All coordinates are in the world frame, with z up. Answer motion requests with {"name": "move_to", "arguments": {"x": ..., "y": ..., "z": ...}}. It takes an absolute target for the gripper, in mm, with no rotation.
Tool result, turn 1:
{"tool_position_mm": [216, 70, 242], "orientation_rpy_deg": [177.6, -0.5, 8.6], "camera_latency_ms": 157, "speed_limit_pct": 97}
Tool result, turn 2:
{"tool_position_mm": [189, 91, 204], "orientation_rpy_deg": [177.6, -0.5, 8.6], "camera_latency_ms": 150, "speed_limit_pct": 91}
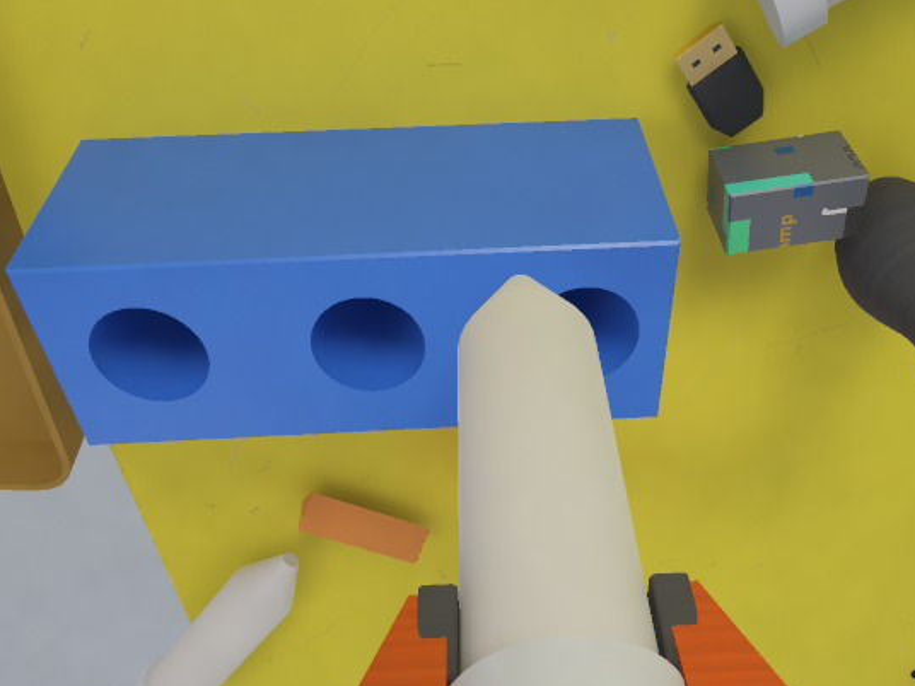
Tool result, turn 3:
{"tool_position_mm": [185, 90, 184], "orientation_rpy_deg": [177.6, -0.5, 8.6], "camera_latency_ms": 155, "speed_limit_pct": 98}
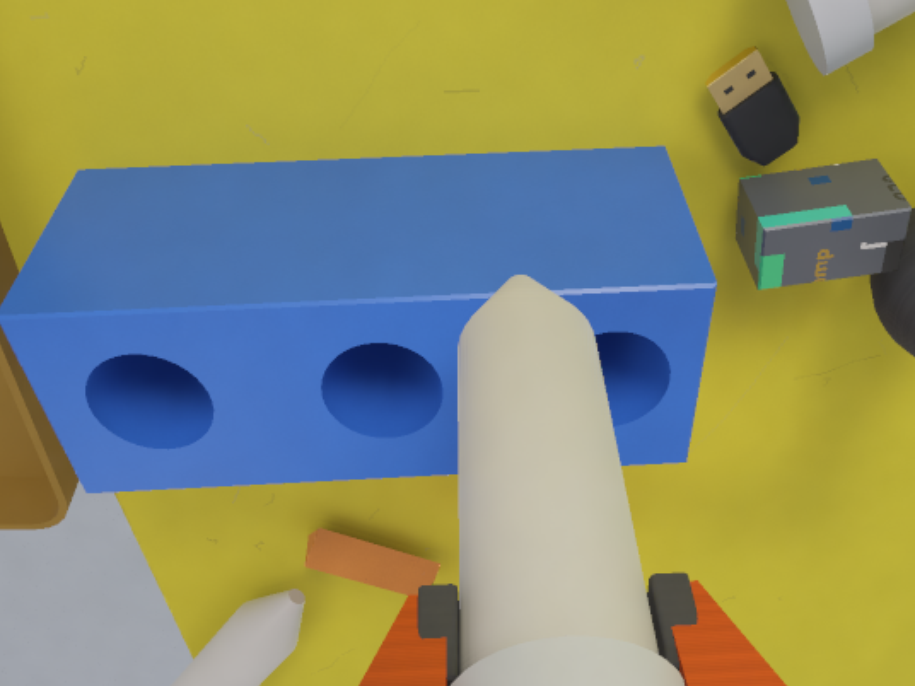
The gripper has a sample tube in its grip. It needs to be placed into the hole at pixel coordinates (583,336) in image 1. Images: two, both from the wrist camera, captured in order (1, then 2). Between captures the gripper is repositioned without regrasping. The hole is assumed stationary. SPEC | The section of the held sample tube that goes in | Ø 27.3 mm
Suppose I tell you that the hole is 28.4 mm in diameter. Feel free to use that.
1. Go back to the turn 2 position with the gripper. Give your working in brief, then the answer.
Now at [185, 90, 184]
Move by [4, 1, 20]
x: 185 + 4 = 189
y: 90 + 1 = 91
z: 184 + 20 = 204
So: {"name": "move_to", "arguments": {"x": 189, "y": 91, "z": 204}}
